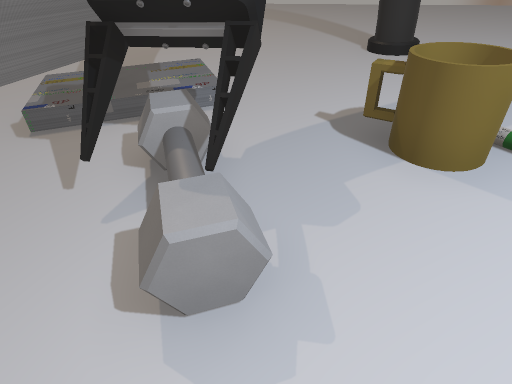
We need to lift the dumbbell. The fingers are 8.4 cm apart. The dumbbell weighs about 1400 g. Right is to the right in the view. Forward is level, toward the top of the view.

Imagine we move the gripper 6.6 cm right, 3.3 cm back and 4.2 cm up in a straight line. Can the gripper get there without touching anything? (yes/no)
yes
